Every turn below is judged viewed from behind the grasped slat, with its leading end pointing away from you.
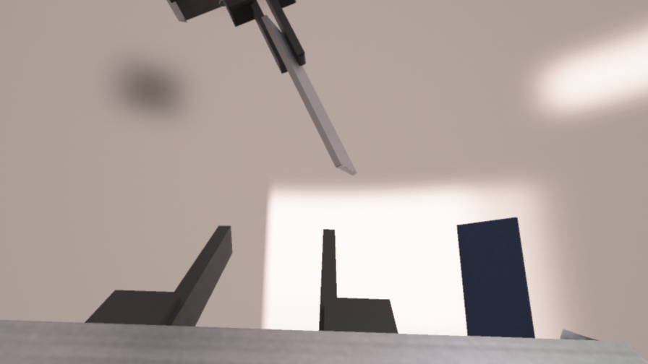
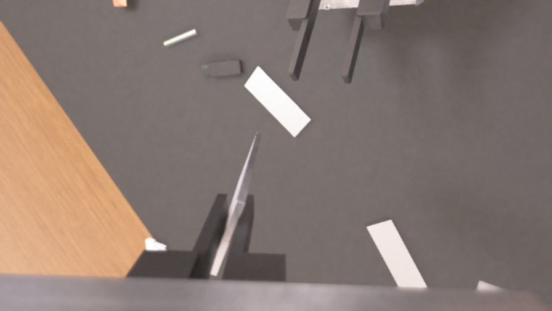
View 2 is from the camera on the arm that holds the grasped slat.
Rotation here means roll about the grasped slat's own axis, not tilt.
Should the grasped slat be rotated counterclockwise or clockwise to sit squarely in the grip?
counterclockwise
